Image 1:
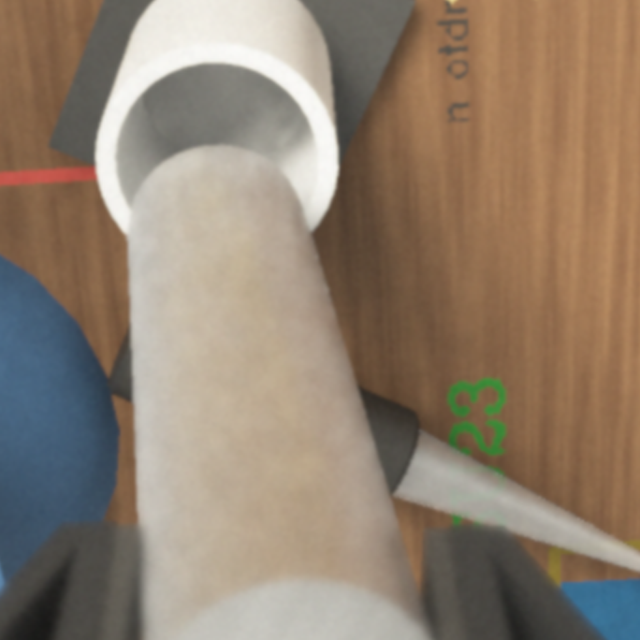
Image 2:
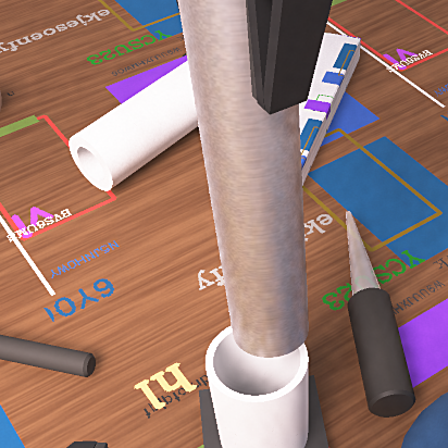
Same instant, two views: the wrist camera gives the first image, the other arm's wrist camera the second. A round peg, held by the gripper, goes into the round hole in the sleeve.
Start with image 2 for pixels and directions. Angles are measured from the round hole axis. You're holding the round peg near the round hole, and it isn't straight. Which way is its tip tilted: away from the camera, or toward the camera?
toward
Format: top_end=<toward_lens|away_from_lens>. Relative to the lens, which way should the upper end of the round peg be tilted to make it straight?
top_end=toward_lens
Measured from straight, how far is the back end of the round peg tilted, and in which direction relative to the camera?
6°, away from the camera
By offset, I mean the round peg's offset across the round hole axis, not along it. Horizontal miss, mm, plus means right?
4.5 mm
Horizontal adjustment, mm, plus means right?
-4.5 mm
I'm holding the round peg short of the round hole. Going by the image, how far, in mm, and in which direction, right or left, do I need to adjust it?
4.5 mm, left
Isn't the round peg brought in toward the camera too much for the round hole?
No
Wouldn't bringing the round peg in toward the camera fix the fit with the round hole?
Yes
